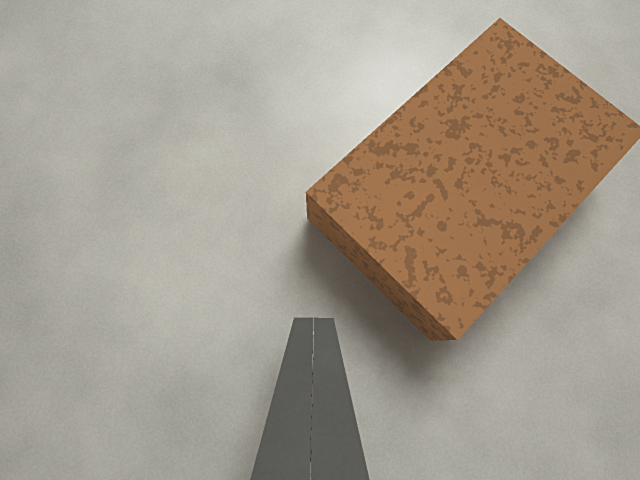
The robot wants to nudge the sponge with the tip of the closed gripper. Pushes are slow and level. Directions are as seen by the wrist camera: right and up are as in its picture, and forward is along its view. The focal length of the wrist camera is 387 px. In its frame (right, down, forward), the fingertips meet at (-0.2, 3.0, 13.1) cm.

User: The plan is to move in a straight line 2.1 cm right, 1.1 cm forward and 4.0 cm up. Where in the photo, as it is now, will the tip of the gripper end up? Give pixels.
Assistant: (371, 212)

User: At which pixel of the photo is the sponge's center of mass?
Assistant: (465, 177)

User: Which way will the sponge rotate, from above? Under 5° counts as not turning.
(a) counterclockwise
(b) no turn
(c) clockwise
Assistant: c

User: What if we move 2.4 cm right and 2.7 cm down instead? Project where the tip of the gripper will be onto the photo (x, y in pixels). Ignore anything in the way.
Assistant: (383, 406)

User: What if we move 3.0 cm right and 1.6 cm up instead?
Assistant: (402, 279)

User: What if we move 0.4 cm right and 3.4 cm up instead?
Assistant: (324, 227)
